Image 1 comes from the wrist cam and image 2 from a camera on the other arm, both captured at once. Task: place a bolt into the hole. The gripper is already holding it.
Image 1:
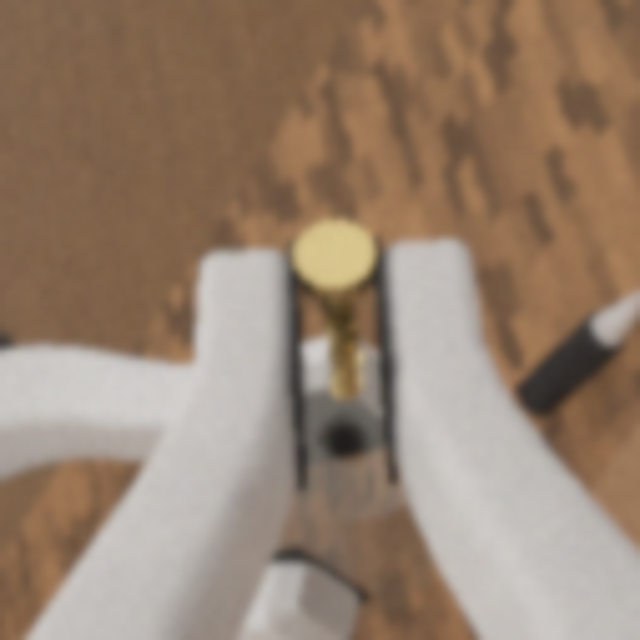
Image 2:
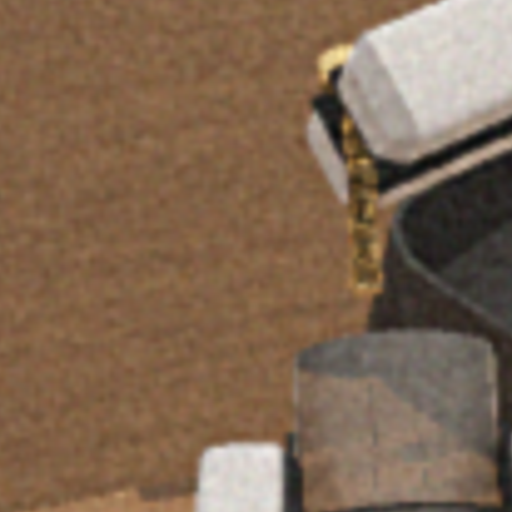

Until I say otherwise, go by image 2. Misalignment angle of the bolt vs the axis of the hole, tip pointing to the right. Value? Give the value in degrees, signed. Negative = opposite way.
0
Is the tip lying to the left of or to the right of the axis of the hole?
Left
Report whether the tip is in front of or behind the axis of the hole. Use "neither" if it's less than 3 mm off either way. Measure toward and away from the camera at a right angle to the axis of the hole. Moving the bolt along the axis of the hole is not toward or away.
neither
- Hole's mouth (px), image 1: (348, 437)
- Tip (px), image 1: (346, 387)
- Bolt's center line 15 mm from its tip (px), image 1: (339, 304)
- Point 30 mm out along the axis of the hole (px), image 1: (339, 269)
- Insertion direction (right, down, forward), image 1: [-0.02, 0.54, 0.84]
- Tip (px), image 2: (367, 291)
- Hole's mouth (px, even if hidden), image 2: (392, 355)
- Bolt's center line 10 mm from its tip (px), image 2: (361, 189)
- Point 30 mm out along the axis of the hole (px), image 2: (375, 55)
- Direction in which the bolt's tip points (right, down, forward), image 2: [0.07, 0.98, -0.17]
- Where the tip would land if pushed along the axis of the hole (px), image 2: (370, 356)
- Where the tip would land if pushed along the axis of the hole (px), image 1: (348, 419)
